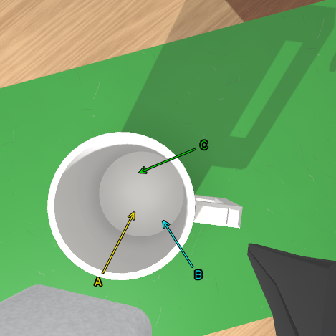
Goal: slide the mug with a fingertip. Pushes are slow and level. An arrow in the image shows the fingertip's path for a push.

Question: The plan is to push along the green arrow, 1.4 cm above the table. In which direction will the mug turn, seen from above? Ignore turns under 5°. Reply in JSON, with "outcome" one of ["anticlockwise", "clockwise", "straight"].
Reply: {"outcome": "anticlockwise"}
